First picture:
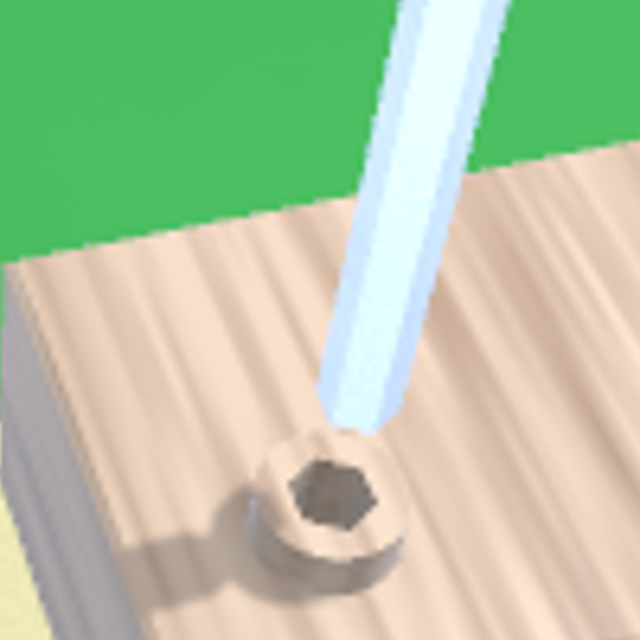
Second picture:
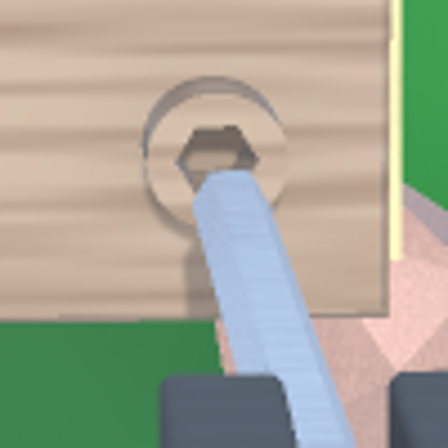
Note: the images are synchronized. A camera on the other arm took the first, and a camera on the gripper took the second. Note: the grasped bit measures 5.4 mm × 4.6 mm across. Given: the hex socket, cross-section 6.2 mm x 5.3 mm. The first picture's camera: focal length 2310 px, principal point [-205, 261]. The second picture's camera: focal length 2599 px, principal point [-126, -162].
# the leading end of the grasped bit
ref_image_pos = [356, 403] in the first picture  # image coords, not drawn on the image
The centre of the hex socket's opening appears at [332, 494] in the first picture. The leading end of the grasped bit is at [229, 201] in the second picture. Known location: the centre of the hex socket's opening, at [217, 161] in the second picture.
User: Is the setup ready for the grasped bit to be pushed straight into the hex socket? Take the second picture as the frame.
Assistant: Yes. It's lined up and straight, so slide it straight in.
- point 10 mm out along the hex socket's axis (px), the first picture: [353, 404]
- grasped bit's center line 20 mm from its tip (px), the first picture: [407, 196]
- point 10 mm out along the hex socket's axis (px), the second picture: [229, 204]
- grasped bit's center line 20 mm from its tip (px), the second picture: [262, 304]
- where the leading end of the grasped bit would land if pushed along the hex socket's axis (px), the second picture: [217, 158]
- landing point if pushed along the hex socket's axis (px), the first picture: [335, 493]
